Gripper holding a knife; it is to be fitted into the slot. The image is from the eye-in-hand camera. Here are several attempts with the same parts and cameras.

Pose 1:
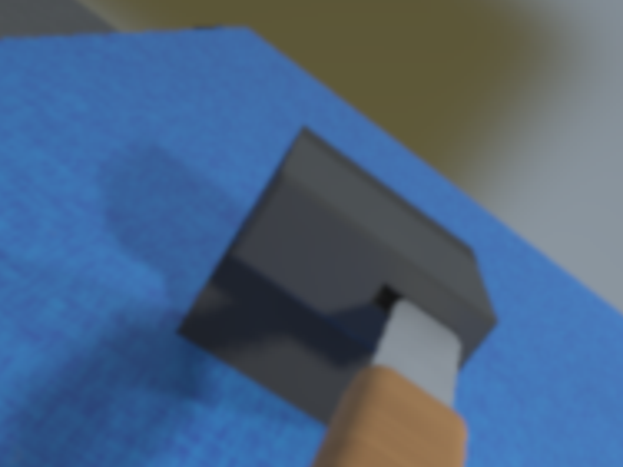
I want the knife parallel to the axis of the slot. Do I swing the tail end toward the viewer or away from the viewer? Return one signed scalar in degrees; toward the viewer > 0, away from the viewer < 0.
-5
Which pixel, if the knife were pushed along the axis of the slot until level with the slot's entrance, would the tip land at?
[429, 316]

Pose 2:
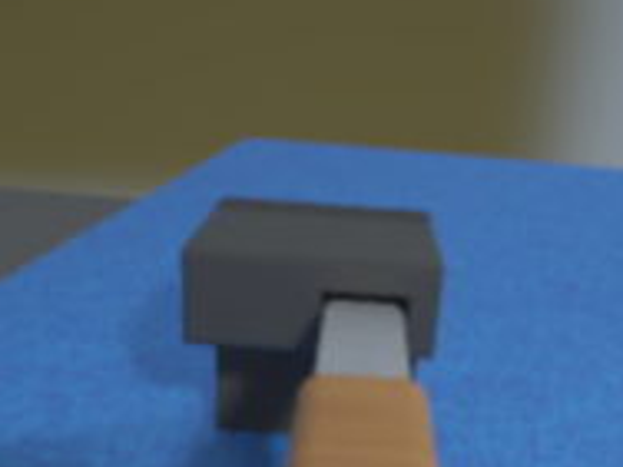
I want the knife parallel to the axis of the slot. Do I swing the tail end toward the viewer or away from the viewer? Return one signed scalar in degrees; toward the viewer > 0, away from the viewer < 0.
0
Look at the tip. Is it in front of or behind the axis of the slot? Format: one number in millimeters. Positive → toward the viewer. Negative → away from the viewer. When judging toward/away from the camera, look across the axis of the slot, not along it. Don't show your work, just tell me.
0.7
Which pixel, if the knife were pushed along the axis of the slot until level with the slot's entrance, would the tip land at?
[363, 303]

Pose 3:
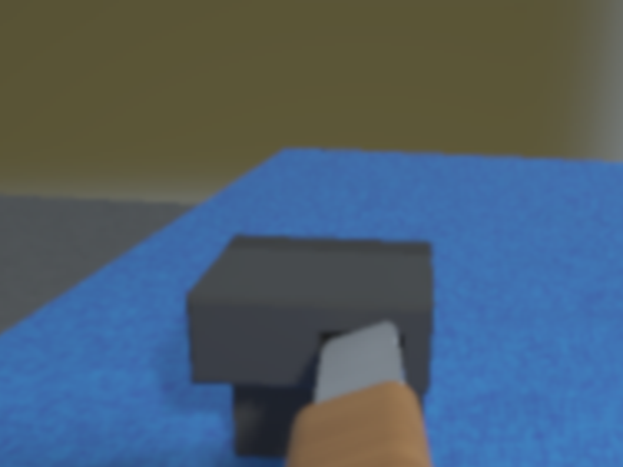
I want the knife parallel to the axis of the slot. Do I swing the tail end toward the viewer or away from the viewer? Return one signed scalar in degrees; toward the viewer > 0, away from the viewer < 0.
-4
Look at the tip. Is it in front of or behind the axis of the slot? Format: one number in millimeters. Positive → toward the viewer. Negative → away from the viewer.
5.3
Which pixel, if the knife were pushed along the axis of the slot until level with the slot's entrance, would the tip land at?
[361, 324]

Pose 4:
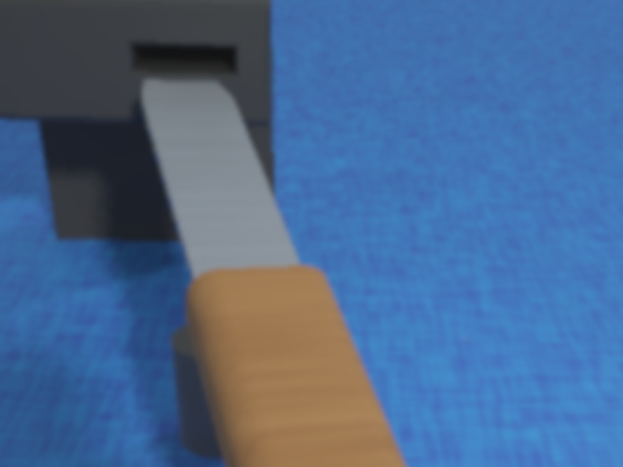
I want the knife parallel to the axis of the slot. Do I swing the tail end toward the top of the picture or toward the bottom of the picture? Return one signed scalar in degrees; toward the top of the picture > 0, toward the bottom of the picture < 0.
16
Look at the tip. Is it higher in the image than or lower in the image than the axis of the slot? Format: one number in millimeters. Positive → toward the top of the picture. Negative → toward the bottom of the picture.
-2.2
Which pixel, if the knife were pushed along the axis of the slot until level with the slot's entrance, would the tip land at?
[185, 71]
